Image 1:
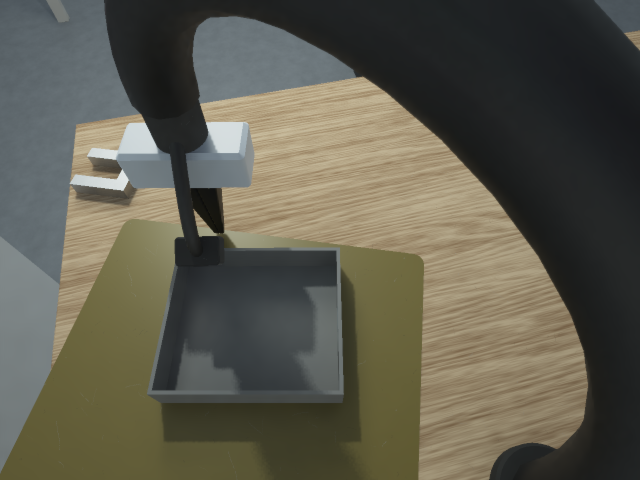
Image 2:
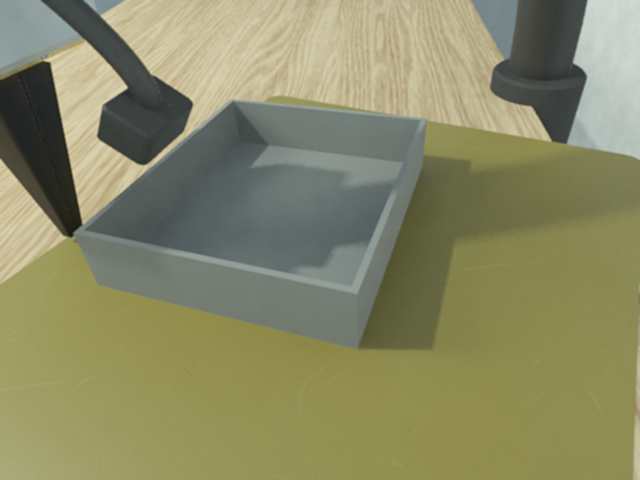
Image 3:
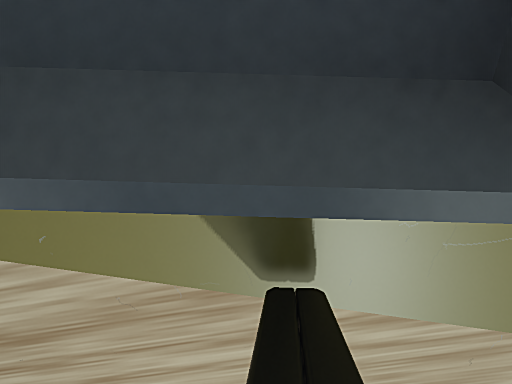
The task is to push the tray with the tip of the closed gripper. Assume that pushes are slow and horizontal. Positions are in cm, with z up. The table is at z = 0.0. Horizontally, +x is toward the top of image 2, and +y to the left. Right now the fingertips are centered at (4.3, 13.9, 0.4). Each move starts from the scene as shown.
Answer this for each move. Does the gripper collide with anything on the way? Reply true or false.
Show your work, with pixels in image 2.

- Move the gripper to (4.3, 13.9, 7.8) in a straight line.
Path of the gripper's tip: (74, 232) to (28, 137)
Height above the table: 0.4 cm to 7.8 cm
Nothing is in the way.
Answer: false

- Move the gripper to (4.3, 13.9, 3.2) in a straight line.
Path of the gripper's tip: (74, 232) to (58, 200)
Height above the table: 0.4 cm to 3.2 cm
Nothing is in the way.
Answer: false
